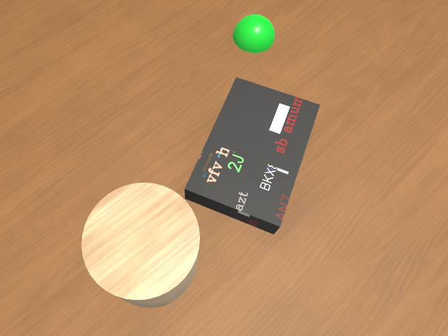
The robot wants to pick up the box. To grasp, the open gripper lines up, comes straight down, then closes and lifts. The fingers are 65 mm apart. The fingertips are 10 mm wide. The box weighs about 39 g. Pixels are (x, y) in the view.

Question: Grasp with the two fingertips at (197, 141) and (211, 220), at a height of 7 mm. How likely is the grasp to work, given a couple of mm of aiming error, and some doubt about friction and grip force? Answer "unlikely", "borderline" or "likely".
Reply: unlikely
